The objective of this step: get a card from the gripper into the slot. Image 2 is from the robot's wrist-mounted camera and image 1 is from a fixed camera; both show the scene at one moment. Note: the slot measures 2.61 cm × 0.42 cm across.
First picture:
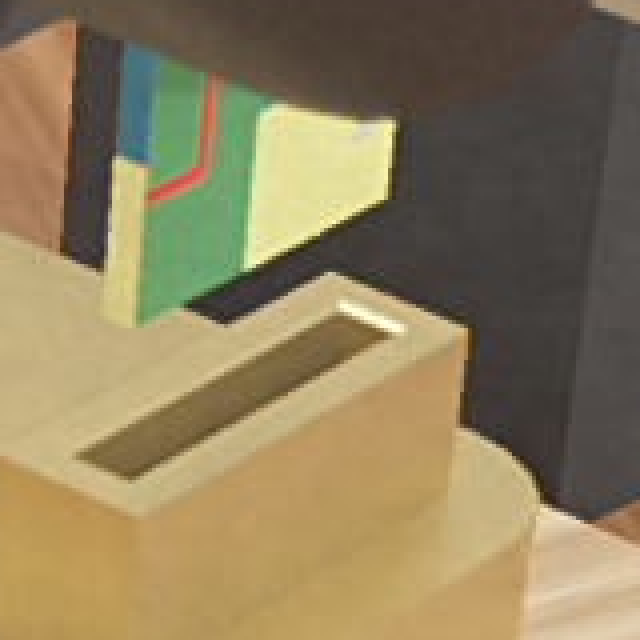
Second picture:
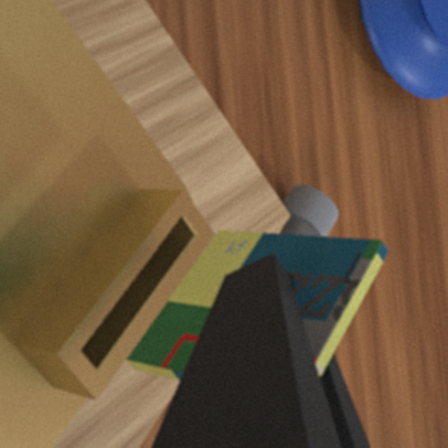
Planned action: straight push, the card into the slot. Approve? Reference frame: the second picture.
Yes. It's lined up and straight, so slide it straight in.
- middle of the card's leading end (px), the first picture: [248, 257]
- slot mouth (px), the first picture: [239, 388]
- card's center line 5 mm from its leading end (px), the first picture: [255, 178]
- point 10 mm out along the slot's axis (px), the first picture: [254, 234]
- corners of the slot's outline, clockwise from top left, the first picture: [69, 452], [341, 304], [398, 328], [129, 479]
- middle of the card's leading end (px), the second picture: [177, 295]
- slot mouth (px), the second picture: [142, 288]
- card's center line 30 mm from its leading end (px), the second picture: [333, 318]
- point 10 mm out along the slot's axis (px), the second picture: [185, 294]
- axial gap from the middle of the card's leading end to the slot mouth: 8.6 mm
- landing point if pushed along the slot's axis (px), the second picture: [141, 290]
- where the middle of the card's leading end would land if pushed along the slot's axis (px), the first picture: [235, 390]
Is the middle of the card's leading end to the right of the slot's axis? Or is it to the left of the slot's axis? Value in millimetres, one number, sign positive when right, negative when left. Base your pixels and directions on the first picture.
-0.2
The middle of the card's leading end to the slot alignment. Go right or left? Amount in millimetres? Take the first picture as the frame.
right, 0.2 mm
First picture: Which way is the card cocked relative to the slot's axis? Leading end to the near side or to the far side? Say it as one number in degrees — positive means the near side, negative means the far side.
0
